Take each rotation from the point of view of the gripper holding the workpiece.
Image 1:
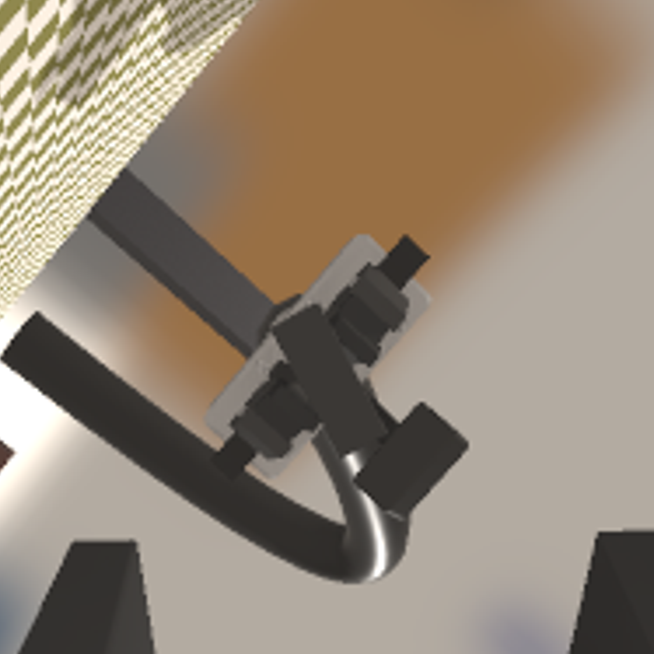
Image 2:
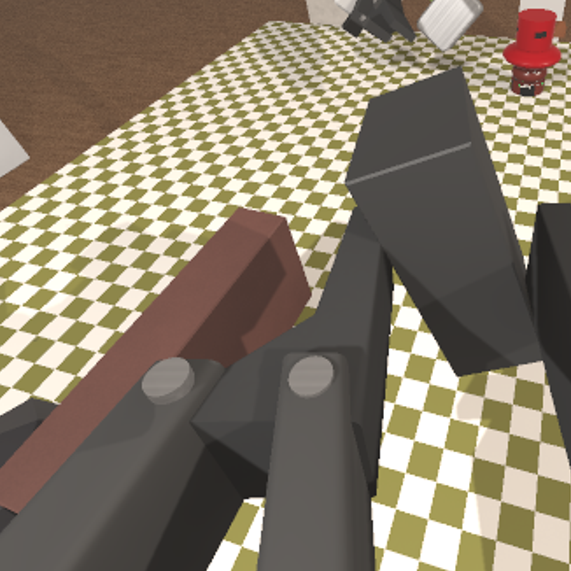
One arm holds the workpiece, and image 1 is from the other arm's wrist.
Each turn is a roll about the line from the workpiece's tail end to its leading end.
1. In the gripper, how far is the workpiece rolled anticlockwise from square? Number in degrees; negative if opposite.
19
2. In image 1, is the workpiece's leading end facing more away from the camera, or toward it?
Toward
